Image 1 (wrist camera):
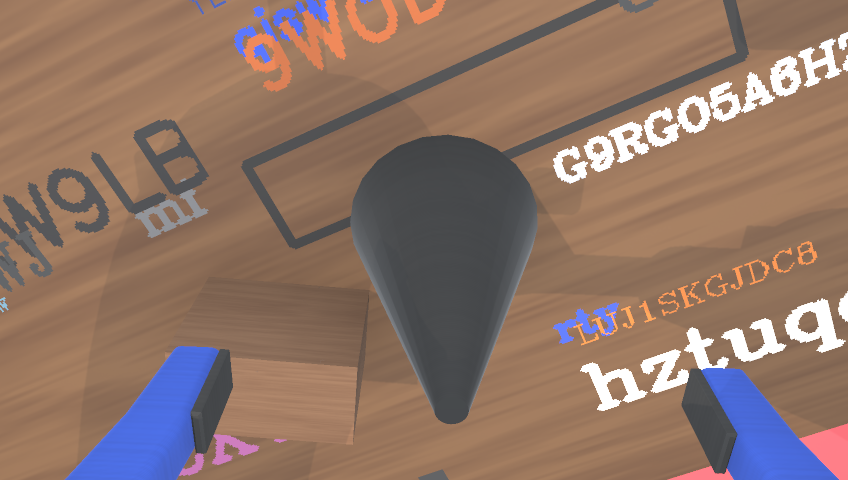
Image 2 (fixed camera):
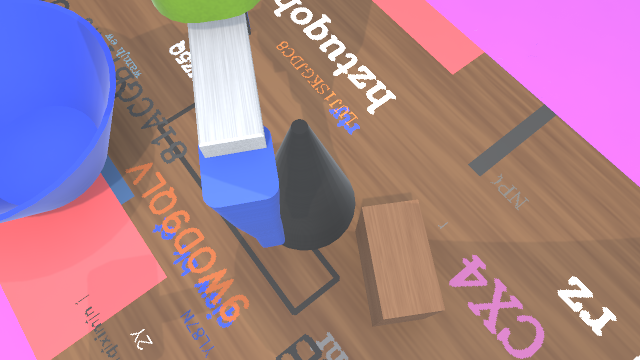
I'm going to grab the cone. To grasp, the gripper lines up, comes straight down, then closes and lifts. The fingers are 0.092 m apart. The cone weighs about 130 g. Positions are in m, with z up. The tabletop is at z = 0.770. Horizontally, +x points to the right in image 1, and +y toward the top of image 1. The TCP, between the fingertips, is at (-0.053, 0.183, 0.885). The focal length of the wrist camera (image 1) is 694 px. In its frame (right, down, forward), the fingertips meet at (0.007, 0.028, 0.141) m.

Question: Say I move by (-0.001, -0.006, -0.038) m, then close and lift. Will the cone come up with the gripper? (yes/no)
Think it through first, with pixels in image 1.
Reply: Open fingertips: (269, 296) and (628, 311)
Their height above the table: 0.077 m
Way in: clear.
The fingers overlap it by 0.009 m from their tips.
They meet a corner or a slope.
That's too steep for friction to hold.
Answer: no

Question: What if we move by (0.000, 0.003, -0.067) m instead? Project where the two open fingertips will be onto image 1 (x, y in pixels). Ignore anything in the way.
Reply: (290, 219) and (610, 232)

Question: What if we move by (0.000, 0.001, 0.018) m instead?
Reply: (205, 426) and (718, 446)

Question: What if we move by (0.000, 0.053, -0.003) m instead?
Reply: (198, 104) and (730, 128)

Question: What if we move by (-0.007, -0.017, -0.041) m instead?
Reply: (254, 325) and (599, 340)

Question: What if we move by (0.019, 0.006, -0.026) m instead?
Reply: (337, 280) and (733, 297)

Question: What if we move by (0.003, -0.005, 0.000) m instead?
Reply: (247, 384) and (692, 402)
